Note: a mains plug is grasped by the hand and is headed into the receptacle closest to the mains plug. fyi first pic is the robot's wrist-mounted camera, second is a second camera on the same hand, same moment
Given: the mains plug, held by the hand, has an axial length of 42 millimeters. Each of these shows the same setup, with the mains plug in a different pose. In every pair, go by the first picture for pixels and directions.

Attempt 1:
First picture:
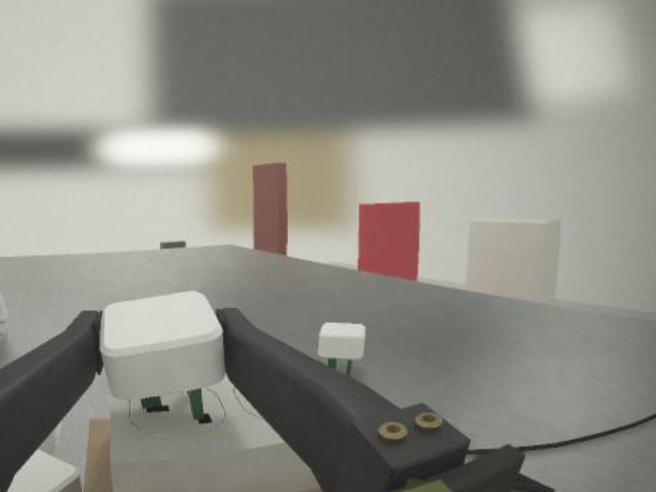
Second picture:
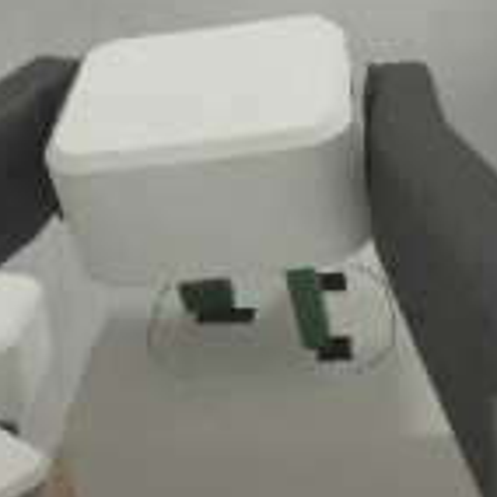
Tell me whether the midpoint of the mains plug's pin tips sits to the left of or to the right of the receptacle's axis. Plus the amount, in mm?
Left, 2.5 mm
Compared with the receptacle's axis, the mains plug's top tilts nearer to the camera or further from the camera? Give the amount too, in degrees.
Nearer, 12°
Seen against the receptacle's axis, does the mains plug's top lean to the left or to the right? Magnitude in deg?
Left, 6°

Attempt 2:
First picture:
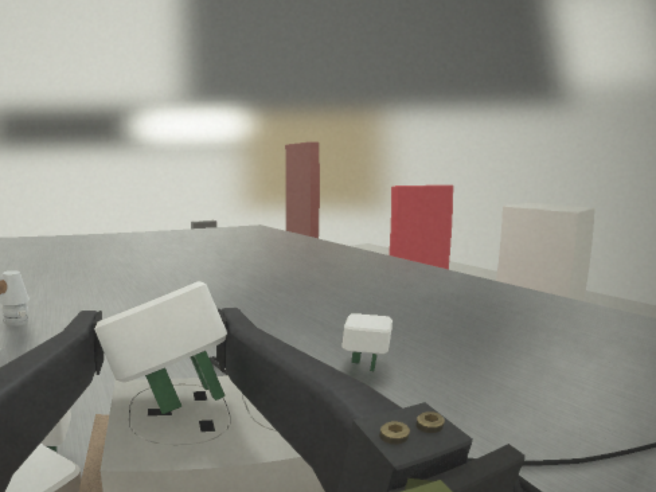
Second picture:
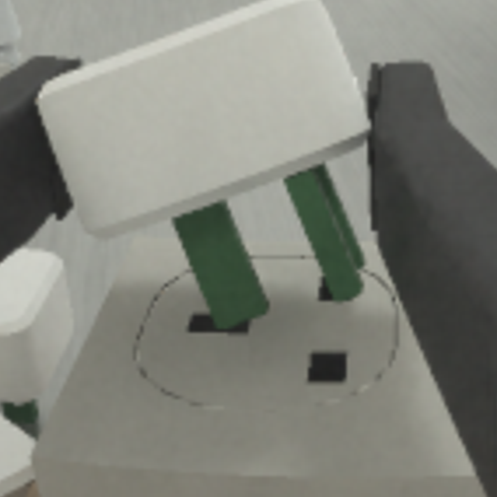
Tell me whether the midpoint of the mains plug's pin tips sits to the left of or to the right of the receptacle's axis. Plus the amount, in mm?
Right, 4.4 mm
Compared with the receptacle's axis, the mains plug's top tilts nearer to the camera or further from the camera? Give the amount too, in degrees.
Further, 18°
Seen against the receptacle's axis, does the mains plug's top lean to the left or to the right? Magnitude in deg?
Left, 23°
